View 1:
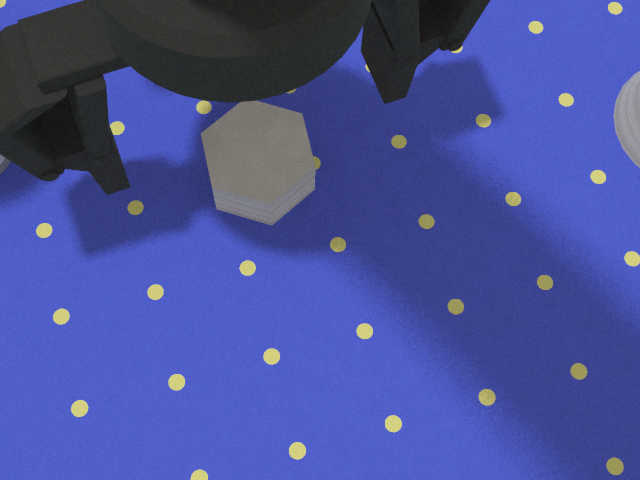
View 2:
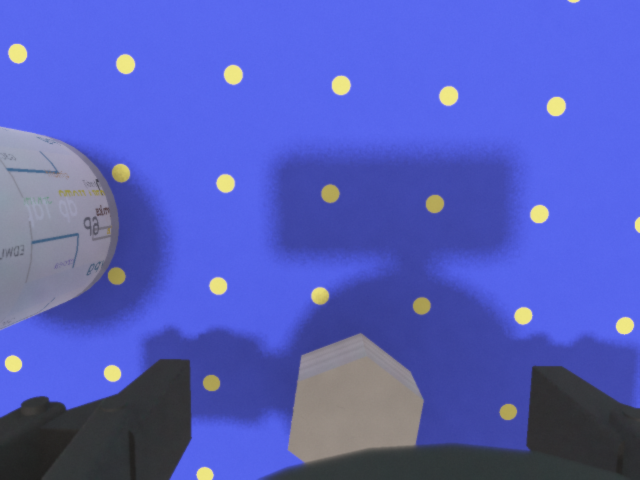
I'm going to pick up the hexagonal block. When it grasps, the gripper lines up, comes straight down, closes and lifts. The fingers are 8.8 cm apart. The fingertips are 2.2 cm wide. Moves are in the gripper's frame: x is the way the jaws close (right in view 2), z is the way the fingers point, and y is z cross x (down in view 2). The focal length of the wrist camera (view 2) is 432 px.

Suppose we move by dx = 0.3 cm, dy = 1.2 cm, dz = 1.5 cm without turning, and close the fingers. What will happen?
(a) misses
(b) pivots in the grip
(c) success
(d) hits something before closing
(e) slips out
c

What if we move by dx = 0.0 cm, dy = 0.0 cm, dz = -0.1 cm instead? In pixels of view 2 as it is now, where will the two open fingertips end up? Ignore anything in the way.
(190, 401) and (530, 408)
